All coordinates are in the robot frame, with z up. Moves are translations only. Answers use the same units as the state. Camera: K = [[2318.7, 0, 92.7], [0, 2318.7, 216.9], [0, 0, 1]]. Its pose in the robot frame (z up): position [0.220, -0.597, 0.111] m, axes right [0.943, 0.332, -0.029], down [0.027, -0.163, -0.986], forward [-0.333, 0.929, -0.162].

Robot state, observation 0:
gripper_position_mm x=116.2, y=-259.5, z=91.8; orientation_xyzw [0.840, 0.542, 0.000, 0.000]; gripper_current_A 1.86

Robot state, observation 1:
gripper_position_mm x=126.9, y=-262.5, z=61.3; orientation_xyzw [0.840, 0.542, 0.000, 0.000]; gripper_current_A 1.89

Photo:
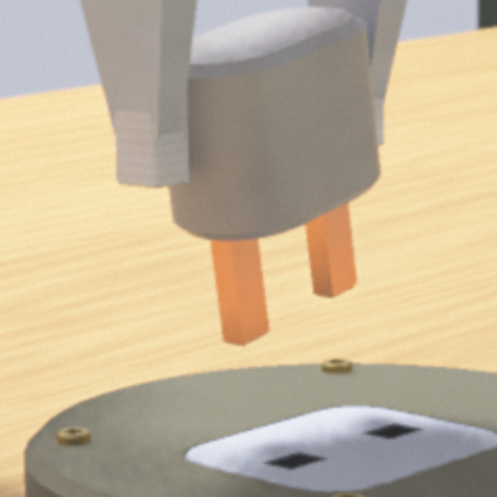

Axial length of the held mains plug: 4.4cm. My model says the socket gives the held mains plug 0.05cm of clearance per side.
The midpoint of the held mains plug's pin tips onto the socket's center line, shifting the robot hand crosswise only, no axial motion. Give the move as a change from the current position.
x=11.4, y=-14.2, z=0.0
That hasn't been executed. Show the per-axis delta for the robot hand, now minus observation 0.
x=10.7, y=-3.0, z=-30.5
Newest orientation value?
[0.840, 0.542, 0.000, 0.000]
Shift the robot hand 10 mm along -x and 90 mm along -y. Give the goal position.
x=116.9, y=-352.5, z=61.3
